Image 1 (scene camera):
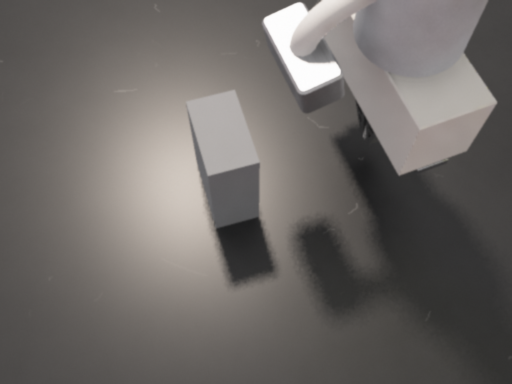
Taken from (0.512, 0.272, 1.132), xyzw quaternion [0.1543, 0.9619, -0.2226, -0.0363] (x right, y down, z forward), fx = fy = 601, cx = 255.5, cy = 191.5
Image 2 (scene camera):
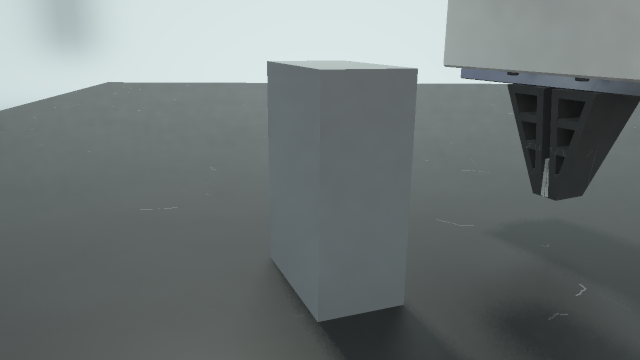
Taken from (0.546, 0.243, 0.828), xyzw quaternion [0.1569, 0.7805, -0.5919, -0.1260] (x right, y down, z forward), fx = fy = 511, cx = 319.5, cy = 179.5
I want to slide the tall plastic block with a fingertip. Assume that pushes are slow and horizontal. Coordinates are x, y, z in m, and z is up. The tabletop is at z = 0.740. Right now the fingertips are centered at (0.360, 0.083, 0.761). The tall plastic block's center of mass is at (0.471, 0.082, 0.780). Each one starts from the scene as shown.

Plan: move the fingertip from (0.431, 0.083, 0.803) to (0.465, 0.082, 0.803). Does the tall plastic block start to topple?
Yes

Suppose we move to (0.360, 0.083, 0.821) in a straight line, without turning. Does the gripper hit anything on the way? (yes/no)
no

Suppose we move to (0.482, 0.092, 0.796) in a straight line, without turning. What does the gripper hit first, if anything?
The tall plastic block

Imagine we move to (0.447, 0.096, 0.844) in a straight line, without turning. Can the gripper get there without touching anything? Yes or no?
Yes

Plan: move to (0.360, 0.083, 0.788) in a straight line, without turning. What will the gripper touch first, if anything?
Nothing
